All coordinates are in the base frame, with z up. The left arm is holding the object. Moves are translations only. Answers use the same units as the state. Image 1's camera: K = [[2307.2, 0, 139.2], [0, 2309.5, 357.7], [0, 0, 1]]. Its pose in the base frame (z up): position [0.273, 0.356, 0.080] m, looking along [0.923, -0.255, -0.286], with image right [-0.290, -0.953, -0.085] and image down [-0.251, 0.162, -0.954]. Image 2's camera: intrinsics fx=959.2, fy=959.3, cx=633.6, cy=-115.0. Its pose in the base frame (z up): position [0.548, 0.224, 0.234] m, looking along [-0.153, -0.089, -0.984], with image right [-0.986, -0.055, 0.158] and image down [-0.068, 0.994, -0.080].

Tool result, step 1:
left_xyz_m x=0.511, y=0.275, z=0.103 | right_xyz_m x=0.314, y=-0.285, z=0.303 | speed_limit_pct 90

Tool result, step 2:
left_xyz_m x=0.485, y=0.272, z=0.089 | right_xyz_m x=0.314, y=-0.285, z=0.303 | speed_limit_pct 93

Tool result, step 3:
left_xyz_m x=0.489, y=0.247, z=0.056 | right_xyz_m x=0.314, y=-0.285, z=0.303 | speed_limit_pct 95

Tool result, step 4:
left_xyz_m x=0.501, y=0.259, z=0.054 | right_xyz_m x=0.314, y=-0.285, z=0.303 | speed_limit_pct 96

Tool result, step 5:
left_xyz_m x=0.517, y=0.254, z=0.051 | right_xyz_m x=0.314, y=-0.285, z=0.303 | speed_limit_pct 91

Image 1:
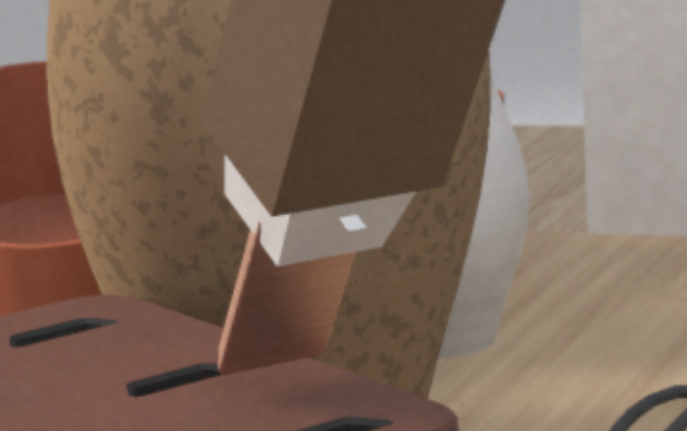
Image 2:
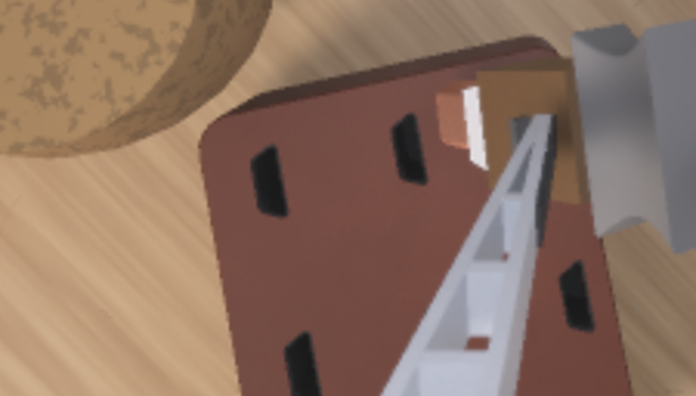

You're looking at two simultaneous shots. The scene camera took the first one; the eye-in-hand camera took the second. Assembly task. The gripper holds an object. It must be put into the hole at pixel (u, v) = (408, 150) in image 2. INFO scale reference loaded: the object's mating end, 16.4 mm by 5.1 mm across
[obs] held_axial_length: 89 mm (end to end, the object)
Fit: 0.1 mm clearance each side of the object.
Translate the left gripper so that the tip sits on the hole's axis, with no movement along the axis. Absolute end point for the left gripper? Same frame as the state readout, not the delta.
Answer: x=0.526, y=0.264, z=0.051
